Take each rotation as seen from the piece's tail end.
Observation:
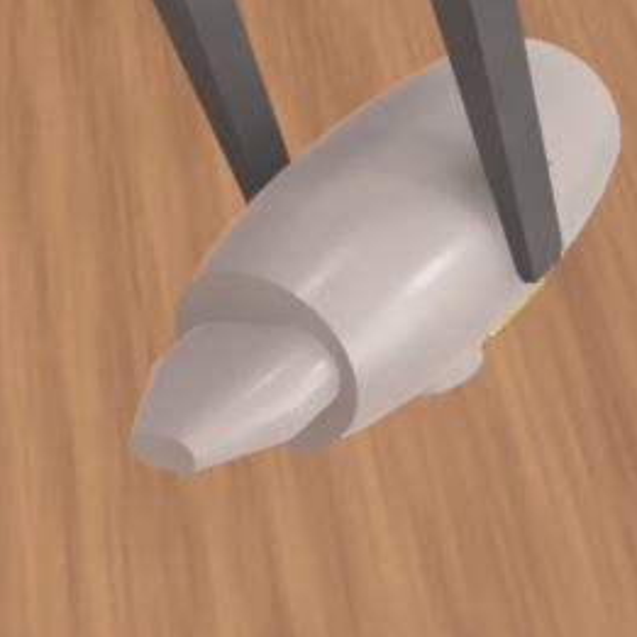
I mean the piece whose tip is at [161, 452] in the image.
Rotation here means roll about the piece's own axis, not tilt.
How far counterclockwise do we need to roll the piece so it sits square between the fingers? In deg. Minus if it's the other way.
-3
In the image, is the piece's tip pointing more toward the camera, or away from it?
toward
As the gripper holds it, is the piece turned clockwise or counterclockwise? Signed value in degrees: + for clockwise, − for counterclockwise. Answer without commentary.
-3
